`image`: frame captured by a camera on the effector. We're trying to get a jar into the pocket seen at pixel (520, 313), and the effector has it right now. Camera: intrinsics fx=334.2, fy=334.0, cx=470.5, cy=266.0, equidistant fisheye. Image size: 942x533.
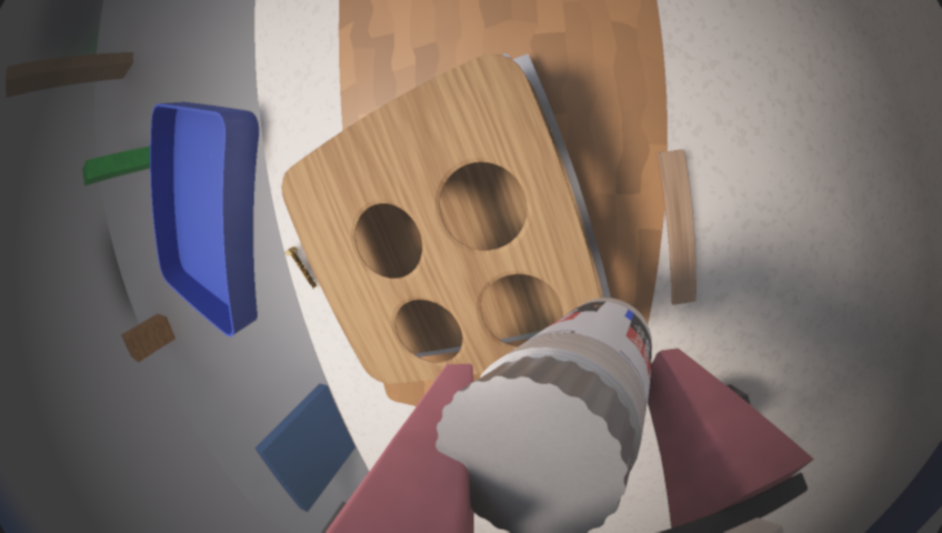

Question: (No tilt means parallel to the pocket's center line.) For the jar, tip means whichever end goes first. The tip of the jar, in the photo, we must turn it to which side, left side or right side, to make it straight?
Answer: left
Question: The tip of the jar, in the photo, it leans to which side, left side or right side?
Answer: right
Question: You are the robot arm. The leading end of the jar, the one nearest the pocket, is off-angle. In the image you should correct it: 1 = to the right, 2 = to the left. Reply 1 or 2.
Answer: 2
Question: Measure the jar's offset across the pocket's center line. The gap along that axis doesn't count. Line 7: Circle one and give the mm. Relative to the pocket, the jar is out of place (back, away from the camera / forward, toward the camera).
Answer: Forward, toward the camera, 2.4 mm
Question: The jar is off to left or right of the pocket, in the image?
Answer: Right
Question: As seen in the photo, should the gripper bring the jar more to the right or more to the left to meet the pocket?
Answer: It should bring it more to the left.
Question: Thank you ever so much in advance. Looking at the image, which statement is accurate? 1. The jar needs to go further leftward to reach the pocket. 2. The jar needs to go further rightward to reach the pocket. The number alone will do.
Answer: 1
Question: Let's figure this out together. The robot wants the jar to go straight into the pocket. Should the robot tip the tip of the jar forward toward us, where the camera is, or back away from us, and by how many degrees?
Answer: Forward toward us, 16 degrees.
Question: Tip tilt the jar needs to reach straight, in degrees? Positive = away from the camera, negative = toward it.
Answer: -16°
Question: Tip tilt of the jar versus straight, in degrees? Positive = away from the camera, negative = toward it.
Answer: +16°
